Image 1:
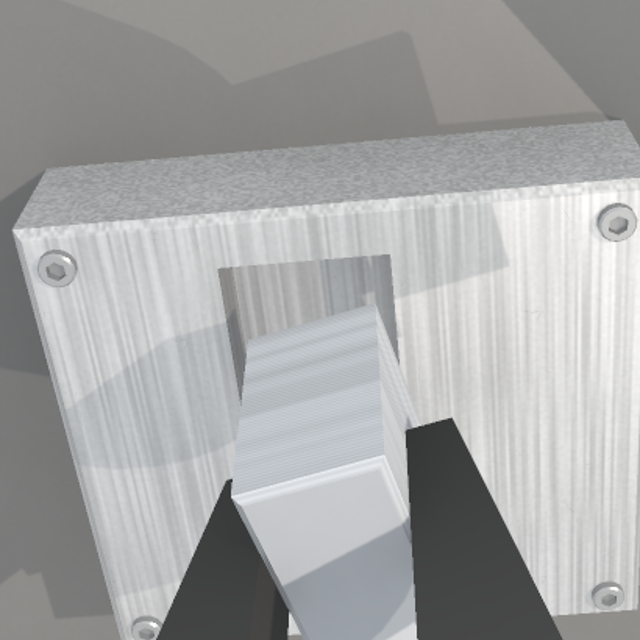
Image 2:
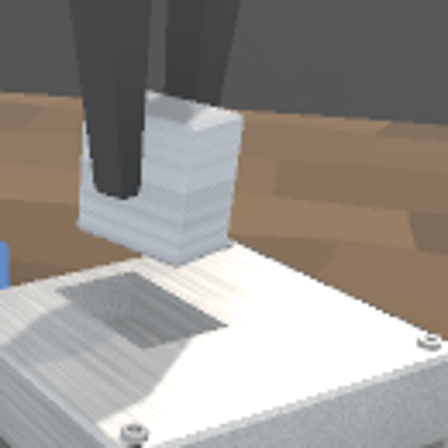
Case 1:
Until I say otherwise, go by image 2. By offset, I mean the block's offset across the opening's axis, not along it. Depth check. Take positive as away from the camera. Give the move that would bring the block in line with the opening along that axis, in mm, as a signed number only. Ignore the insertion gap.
-6.0

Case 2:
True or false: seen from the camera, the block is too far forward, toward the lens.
False

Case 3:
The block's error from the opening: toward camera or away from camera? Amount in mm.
Away from camera, 6.0 mm.

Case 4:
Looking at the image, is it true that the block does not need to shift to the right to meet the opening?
Yes

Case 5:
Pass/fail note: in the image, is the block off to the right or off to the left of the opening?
Off to the right

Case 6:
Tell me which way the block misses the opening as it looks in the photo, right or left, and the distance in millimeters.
Right, 1.9 millimeters

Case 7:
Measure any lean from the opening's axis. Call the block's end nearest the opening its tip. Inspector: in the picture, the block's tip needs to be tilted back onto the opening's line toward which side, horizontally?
Right

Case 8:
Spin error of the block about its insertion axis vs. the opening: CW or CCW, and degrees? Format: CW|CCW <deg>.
CCW 13

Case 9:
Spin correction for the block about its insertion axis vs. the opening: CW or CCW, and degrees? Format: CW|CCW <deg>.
CW 13

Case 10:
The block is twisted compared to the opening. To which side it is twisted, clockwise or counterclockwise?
Counterclockwise
